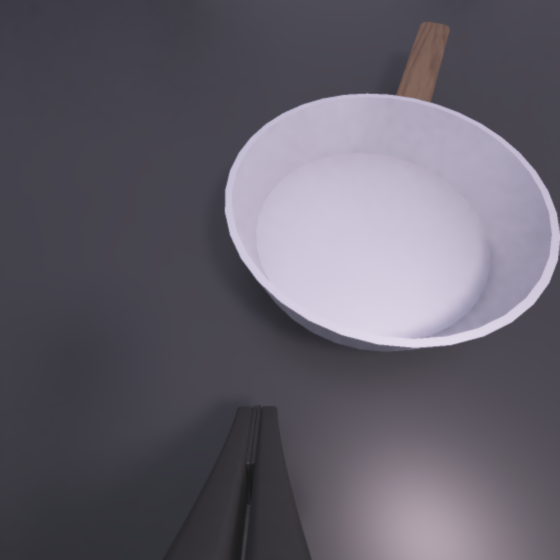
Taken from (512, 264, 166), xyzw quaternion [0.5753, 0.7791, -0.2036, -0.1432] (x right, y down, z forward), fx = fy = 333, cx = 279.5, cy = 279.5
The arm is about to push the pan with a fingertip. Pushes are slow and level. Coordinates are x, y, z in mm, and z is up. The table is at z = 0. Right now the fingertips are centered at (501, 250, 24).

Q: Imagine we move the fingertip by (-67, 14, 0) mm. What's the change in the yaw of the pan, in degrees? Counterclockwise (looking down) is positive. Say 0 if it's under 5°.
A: 0

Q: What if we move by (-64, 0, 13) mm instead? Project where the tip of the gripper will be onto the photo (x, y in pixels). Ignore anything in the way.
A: (302, 271)

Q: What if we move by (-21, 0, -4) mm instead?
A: (274, 372)

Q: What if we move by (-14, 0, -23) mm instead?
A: (270, 397)
